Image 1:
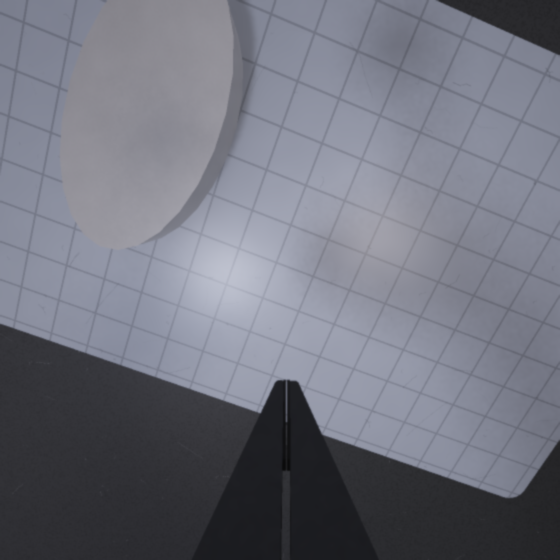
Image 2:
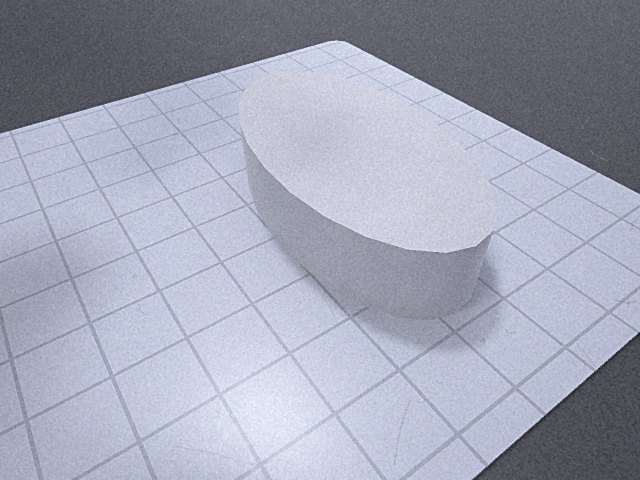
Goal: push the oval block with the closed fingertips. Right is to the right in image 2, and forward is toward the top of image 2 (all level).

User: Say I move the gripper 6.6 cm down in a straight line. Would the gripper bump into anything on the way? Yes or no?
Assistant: No
